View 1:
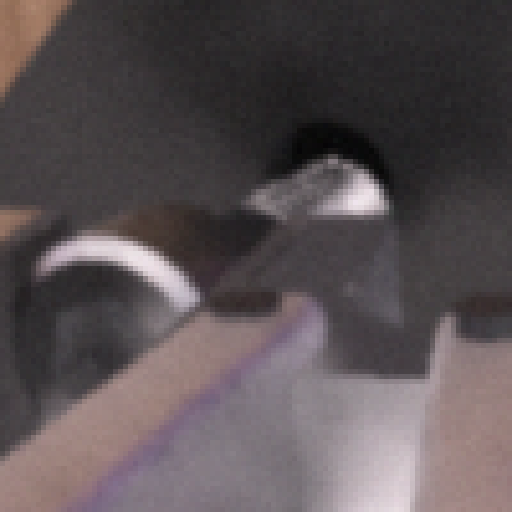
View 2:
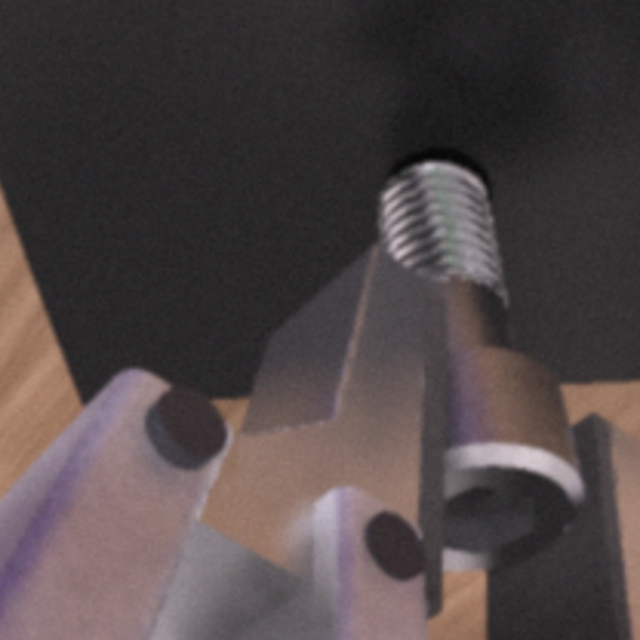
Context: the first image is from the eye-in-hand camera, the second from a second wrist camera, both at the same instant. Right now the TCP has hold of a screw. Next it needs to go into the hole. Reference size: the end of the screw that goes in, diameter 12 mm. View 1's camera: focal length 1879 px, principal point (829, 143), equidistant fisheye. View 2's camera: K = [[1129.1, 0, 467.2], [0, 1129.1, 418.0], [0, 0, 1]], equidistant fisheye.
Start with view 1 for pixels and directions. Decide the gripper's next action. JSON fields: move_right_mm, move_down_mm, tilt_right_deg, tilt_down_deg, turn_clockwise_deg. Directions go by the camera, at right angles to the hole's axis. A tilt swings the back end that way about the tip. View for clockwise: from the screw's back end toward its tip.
{"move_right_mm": -2.5, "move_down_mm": -1.8, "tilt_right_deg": 10, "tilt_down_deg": 0, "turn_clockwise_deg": 0}
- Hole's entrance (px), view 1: (328, 184)
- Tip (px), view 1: (338, 221)
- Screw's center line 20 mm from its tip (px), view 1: (237, 284)
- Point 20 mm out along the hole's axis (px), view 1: (265, 243)
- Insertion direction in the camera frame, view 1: [0.01, -0.23, 0.97]
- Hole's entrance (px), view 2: (438, 193)
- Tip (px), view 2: (431, 202)
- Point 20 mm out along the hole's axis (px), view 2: (434, 305)
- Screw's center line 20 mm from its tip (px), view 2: (451, 340)
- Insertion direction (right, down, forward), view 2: [0.00, -0.71, 0.71]
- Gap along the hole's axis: 6.3 mm
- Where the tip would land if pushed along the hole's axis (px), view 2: (433, 171)
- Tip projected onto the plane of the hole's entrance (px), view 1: (355, 203)
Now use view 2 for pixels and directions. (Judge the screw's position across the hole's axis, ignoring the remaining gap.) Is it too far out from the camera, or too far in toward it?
Too far in toward the camera, 3.1 mm.
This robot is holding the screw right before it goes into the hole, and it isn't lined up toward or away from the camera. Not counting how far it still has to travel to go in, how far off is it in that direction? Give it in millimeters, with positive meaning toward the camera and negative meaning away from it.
+3.1 mm
